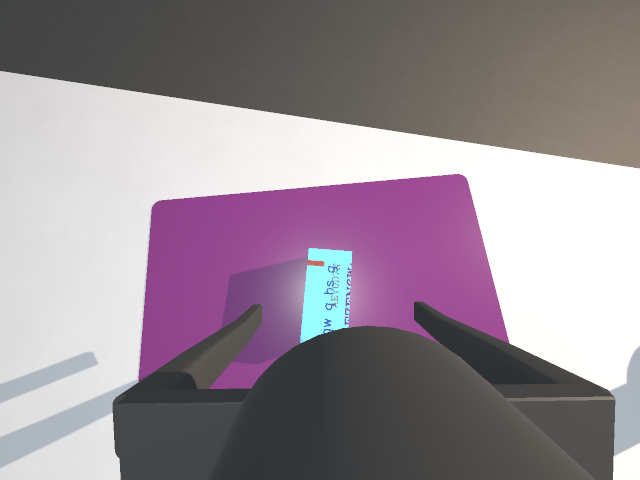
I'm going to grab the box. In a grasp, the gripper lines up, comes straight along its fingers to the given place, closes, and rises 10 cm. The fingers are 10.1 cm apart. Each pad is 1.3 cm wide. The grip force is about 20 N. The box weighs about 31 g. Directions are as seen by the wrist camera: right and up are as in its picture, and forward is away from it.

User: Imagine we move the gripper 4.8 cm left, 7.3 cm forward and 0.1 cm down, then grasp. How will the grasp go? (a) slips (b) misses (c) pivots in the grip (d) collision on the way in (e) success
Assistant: d

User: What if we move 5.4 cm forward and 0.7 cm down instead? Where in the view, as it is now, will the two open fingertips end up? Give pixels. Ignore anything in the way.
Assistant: (277, 301) and (389, 299)

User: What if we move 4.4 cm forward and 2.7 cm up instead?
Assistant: (275, 265) and (392, 263)

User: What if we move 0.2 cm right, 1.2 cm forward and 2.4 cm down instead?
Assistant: (269, 341) and (410, 339)

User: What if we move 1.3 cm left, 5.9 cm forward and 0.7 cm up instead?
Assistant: (264, 286) and (373, 284)

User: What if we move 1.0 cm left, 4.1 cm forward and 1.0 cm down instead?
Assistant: (262, 310) and (382, 307)

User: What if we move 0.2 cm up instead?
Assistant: (262, 310) and (413, 307)

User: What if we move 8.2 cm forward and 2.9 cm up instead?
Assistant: (282, 260) and (381, 258)

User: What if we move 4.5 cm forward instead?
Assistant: (275, 296) and (392, 294)
